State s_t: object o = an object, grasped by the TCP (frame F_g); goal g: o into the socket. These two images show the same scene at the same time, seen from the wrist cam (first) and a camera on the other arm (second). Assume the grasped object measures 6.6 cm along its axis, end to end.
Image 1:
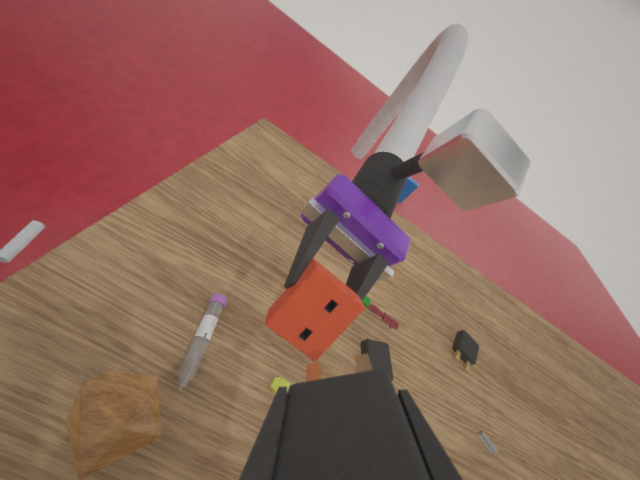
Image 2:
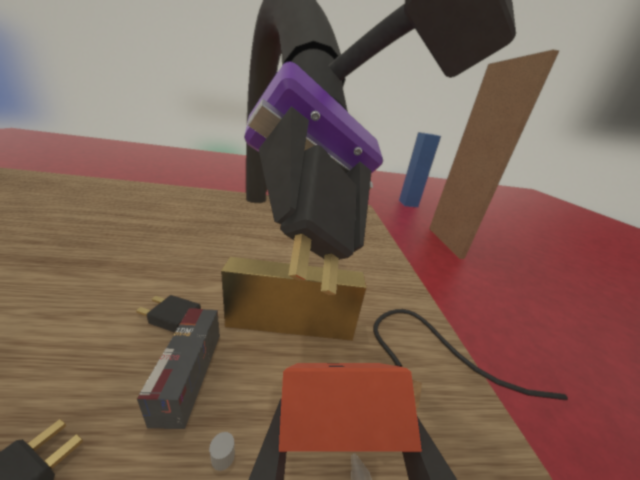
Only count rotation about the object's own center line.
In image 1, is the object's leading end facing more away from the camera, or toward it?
away

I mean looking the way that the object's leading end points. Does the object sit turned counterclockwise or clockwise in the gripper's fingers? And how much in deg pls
12 deg counterclockwise

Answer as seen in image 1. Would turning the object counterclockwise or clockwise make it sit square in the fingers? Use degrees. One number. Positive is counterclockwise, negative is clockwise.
-12
